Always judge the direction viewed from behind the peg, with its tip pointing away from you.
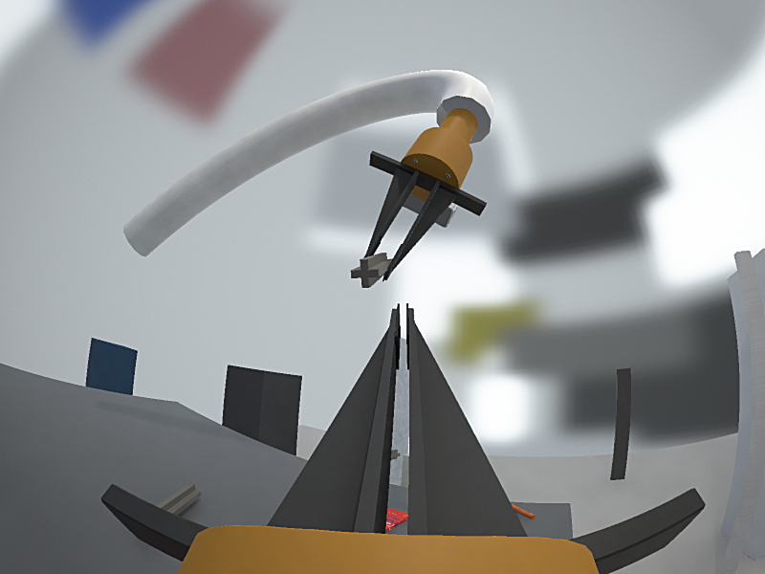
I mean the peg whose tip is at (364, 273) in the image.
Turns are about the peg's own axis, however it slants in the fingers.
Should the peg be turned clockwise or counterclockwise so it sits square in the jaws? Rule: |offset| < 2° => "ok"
Counterclockwise

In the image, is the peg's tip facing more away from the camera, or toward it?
Toward
